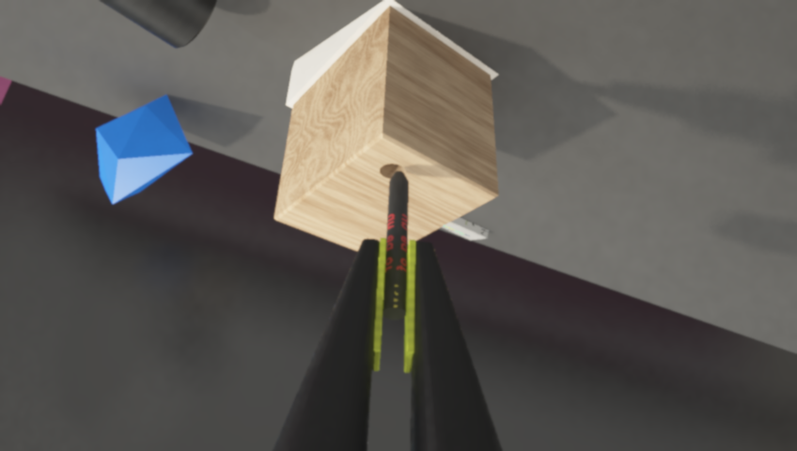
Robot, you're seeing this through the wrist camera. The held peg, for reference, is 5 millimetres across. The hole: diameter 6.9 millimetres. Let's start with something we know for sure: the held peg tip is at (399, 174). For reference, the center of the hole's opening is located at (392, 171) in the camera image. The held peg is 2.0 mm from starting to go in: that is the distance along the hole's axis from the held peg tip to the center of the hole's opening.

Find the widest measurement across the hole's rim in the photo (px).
26 px
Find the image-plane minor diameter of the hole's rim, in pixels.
15 px
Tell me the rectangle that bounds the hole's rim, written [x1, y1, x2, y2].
[379, 163, 405, 179]
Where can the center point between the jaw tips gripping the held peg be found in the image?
(396, 250)
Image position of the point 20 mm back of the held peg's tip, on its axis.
(397, 235)
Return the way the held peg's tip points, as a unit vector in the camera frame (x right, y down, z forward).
[0.03, -0.77, 0.64]
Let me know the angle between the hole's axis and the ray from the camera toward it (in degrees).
55°
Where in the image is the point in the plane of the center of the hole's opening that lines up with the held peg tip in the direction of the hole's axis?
(399, 168)
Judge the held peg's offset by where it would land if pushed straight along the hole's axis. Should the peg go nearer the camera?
No
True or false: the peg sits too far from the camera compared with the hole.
False
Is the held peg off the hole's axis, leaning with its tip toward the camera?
no
